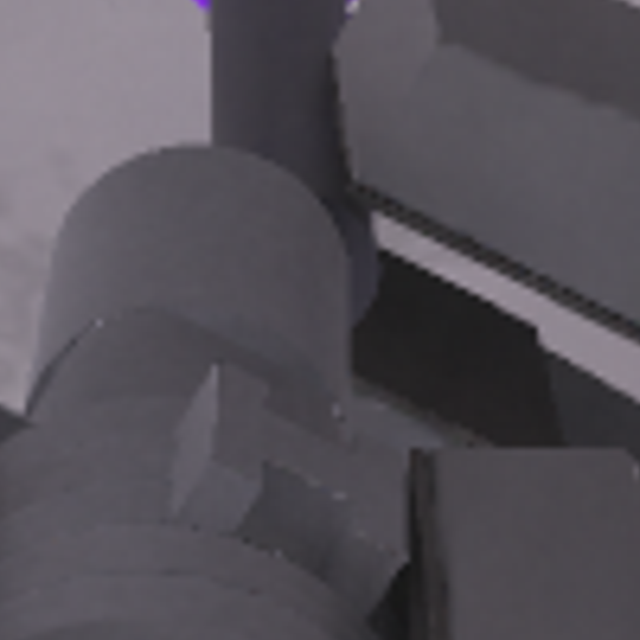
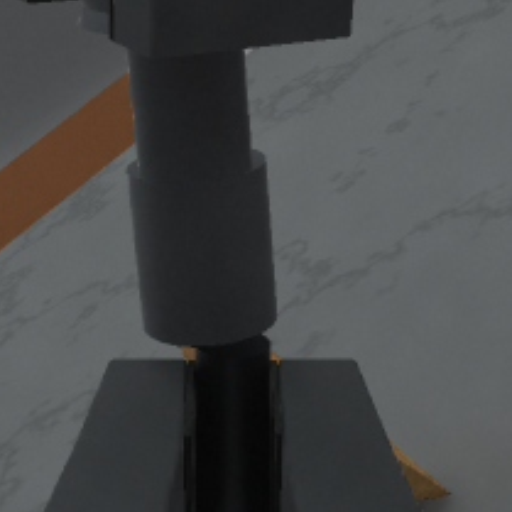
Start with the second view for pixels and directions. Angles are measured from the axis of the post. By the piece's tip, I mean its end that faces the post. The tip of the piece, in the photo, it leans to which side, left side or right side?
right

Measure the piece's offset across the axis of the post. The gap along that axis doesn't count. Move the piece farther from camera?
No

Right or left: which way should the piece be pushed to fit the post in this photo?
It should be pushed to the right.
